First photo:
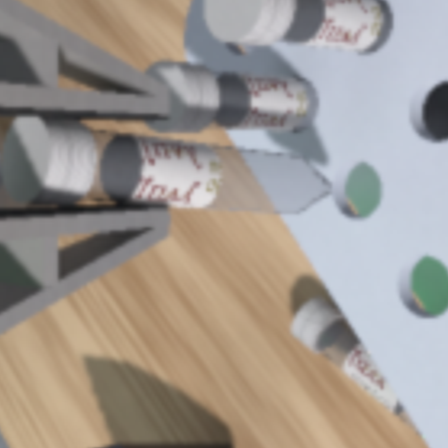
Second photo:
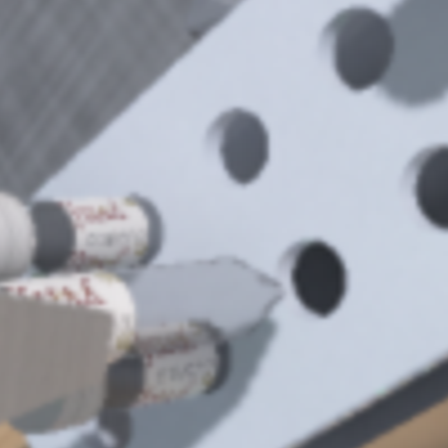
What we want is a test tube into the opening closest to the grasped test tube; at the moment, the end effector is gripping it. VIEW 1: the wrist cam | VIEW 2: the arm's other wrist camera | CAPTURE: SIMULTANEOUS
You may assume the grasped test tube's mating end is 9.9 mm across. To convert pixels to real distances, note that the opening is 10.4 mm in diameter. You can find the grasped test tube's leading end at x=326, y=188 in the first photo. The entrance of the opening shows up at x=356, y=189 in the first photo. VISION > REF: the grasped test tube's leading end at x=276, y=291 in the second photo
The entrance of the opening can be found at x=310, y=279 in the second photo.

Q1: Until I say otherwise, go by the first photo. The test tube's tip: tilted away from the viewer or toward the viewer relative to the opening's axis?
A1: Toward
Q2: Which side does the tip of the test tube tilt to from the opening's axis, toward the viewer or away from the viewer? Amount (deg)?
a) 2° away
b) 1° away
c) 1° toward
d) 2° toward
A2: d
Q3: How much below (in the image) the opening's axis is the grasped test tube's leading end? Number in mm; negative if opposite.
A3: -0.5
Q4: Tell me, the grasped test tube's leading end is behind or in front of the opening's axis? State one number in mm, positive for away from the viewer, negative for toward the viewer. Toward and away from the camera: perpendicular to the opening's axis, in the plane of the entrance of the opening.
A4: 1.1
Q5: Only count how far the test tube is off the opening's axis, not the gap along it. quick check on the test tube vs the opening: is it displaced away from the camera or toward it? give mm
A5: away from the camera, 1.1 mm
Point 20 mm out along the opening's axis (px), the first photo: x=283, y=192
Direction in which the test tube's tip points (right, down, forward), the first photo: [0.79, 0.09, 0.60]
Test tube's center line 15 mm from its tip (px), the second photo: x=196, y=303
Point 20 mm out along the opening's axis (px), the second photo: x=218, y=290
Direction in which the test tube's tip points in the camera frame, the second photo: [0.78, -0.10, 0.62]
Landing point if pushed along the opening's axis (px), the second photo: x=306, y=288
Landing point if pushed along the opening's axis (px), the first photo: x=350, y=187
